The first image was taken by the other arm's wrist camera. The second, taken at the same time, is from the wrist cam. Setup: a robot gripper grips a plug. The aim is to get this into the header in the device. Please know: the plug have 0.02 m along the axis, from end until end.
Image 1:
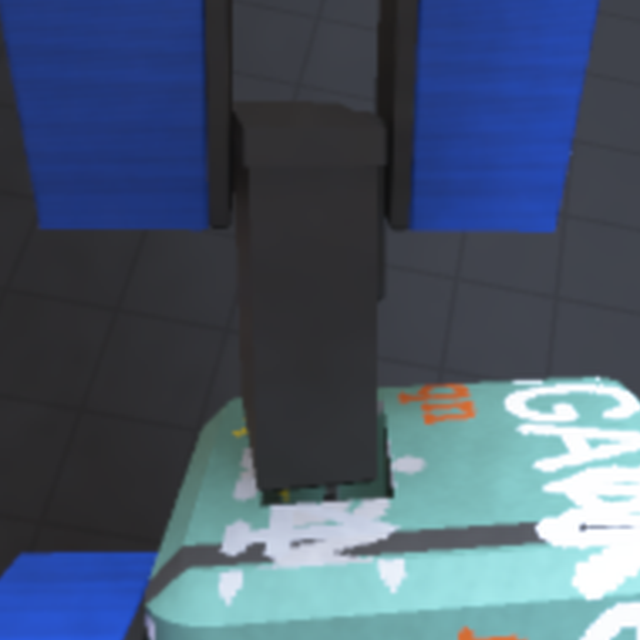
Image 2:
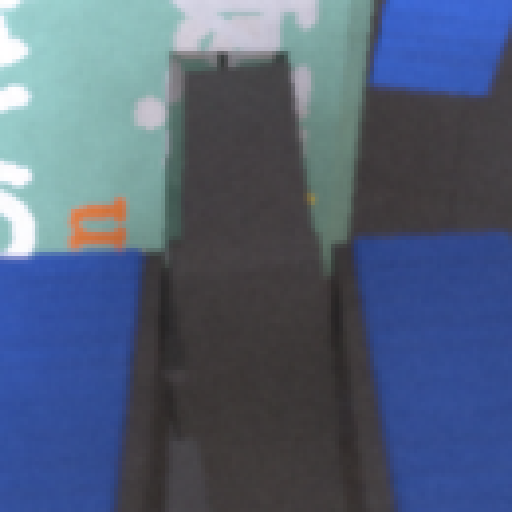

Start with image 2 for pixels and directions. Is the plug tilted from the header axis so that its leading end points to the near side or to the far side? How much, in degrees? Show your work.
Leading end at (249, 166)
20 mm back along its center line: (264, 395)
If it were straight, that would be at (275, 398)
The difference has a component of 4.7 px to the near side
At about 14.39 px/mm, that's 4.7 / 14.39 = 0.3 mm
Its back end leans asin(0.3 / 20) = 1° that way, so its leading end points to the far side
Final answer: Far side, 1°
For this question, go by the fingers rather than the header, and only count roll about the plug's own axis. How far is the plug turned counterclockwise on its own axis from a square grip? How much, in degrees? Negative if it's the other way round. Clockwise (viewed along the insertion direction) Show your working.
Across its leading end, its midline runs from (198, 172) to (300, 160)
Square in the fingers, that would run from (198, 169) to (300, 163)
So it's rolled about 4° counterclockwise
Final answer: 4
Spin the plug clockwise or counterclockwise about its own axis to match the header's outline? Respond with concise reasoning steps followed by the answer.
Across its leading end, its midline runs from (198, 172) to (300, 160)
Matched to the header, that would run from (198, 165) to (300, 166)
So it's rolled about 8° counterclockwise
Final answer: Clockwise
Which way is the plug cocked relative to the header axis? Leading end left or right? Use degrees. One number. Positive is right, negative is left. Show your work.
Leading end at (249, 166)
20 mm back along its center line: (264, 395)
If it were straight, that would be at (275, 398)
The difference has a component of 11.4 px left
At about 19.74 px/mm, that's 11.4 / 19.74 = 0.6 mm
Its back end leans asin(0.6 / 20) = 2° that way, so its leading end points right
Final answer: 2
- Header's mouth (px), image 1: (329, 446)
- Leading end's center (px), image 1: (302, 437)
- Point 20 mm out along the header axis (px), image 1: (315, 130)
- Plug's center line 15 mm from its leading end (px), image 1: (298, 203)
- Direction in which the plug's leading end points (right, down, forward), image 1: [-0.03, 0.97, 0.23]
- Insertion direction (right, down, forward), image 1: [0.01, 0.97, 0.23]
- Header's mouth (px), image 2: (223, 159)
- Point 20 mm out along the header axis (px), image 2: (242, 388)
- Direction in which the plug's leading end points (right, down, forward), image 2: [-0.10, -0.44, 0.89]
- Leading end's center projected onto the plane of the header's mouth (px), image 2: (248, 160)
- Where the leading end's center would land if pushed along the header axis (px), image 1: (303, 447)
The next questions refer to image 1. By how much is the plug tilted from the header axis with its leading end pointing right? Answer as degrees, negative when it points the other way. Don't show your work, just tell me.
-2
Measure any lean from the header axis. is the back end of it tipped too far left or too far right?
right
